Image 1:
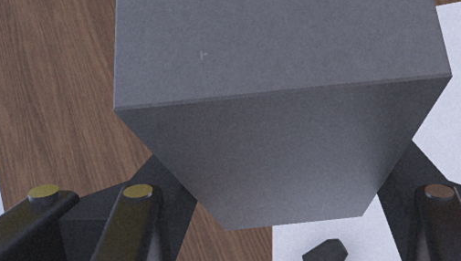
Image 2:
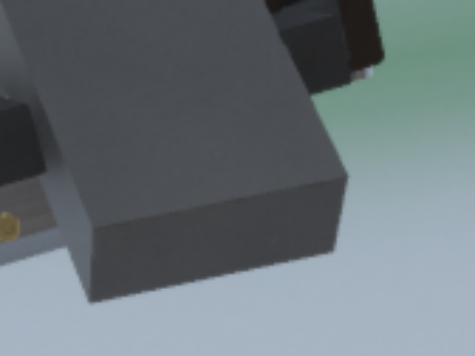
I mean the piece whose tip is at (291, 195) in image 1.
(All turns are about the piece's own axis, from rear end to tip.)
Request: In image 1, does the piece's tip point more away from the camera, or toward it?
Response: away
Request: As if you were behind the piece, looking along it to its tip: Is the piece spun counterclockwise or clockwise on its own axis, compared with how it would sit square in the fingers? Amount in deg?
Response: counterclockwise, 6°
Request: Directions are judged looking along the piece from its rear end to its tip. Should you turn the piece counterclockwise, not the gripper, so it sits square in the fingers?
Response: no
